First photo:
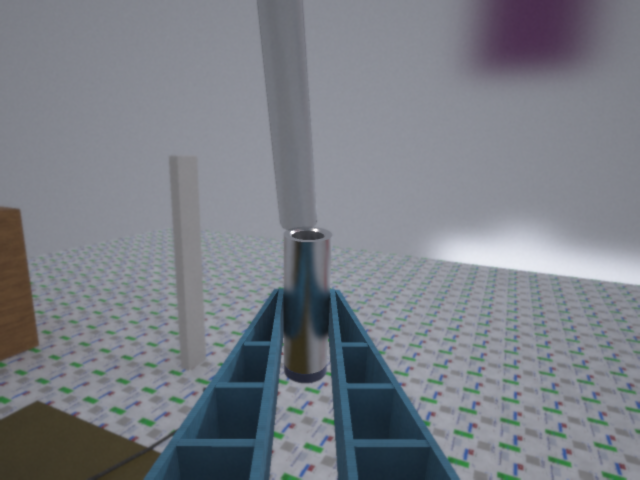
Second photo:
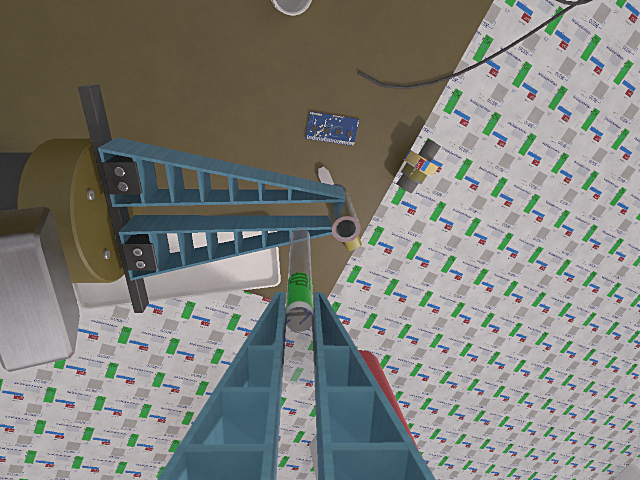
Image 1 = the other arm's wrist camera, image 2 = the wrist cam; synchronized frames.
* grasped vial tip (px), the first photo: (299, 224)
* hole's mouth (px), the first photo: (308, 233)
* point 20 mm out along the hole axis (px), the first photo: (309, 167)
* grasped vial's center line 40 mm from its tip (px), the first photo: (283, 39)
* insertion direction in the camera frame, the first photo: [-0.03, 0.94, 0.33]
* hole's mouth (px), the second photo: (346, 229)
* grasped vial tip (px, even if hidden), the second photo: (300, 235)
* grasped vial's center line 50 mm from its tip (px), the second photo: (299, 284)
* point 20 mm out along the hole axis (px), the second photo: (351, 247)
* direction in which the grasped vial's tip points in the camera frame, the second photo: [-0.04, -0.37, 0.93]
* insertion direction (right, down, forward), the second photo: [-0.08, -0.45, 0.89]
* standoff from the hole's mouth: 10 mm
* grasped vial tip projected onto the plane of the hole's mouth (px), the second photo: (299, 226)
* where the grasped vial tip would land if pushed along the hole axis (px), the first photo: (298, 264)

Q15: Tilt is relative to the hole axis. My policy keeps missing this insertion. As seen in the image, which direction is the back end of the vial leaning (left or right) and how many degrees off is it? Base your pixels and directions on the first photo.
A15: Left, 5 degrees

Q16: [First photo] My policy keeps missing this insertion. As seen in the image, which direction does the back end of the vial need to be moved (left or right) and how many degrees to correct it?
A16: Right, 5 degrees

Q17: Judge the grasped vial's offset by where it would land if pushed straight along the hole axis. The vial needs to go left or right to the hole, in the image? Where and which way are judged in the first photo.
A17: Right

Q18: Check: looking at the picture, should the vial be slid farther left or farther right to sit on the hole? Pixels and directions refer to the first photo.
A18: Farther right

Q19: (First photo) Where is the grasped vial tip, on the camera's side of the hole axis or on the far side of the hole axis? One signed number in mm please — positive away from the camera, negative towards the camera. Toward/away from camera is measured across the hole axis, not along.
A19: -24

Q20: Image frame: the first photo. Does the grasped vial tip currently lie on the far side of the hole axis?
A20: no

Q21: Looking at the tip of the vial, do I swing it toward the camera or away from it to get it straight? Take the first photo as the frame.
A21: Toward

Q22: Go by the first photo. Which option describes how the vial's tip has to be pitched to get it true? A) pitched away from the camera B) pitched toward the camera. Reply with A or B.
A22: B

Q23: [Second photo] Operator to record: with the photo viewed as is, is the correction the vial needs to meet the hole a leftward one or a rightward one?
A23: Rightward

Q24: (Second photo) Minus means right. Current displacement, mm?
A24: 23 mm
